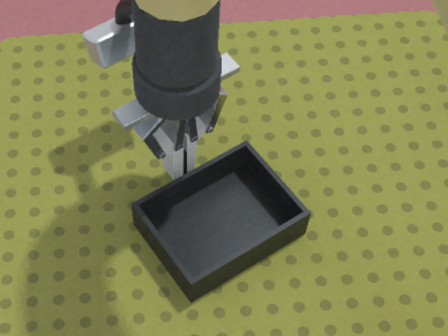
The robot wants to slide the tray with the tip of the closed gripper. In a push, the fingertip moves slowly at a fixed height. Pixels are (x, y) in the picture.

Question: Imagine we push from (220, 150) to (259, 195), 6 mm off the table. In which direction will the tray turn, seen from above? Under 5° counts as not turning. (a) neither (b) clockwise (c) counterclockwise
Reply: b
